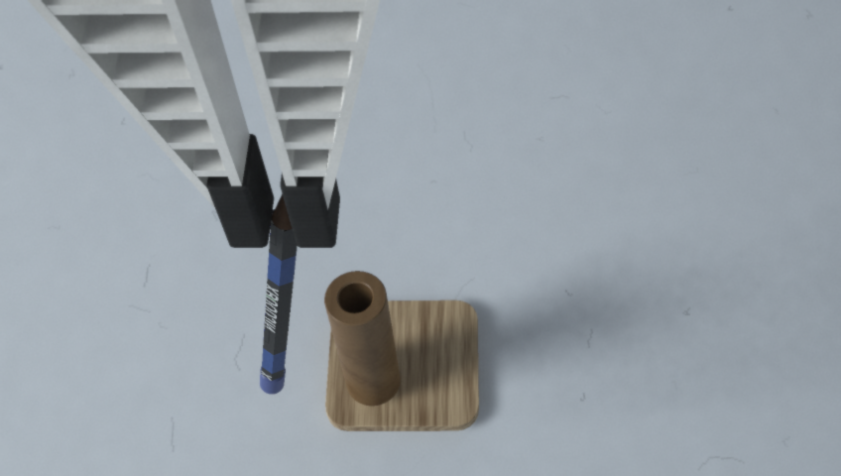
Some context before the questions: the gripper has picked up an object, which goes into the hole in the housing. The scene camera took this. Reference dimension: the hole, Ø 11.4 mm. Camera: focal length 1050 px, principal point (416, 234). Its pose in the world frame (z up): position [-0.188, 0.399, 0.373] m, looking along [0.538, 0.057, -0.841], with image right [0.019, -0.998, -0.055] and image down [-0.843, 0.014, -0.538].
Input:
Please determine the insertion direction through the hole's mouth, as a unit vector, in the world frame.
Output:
[0.00, 0.00, -1.00]
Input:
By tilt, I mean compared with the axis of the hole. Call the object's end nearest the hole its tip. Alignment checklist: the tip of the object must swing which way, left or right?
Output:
right
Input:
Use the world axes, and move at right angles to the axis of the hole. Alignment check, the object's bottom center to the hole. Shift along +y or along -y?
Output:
-y
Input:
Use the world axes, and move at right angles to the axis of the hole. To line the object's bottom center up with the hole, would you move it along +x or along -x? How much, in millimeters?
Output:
32.6 mm +x
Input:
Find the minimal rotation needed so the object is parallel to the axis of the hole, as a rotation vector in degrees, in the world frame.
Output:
[-12, 0, 0]
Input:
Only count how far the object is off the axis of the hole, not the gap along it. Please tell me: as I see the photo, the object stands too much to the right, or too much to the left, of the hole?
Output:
Too much to the left
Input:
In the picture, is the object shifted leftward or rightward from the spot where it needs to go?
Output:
It's shifted leftward.
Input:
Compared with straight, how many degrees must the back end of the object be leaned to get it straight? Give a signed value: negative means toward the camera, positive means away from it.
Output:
+4°
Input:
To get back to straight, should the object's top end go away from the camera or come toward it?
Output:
Away
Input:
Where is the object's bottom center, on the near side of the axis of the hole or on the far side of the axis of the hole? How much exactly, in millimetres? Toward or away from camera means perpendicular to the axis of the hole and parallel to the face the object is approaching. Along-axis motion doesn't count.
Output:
23.0 mm to the near side
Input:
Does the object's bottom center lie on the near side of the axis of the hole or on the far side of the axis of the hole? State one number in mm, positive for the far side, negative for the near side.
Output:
-23.0
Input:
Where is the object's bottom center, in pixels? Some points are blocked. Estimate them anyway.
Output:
(271, 384)
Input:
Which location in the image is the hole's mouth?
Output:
(355, 297)
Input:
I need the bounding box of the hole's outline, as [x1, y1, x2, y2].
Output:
[338, 282, 372, 312]
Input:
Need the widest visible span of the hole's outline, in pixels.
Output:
34
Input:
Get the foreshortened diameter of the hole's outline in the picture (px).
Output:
30
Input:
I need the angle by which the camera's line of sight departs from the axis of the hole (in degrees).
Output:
30
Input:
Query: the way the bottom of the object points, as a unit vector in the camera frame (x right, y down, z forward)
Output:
[-0.15, 0.52, 0.84]
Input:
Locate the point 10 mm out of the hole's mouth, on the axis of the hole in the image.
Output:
(352, 282)
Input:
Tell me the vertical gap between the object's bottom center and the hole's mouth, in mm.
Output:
3.3
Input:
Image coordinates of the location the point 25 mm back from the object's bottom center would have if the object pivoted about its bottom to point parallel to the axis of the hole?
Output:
(257, 348)
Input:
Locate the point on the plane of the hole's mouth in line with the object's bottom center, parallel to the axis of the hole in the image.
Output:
(273, 388)
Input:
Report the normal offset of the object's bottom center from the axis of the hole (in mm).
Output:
40.7
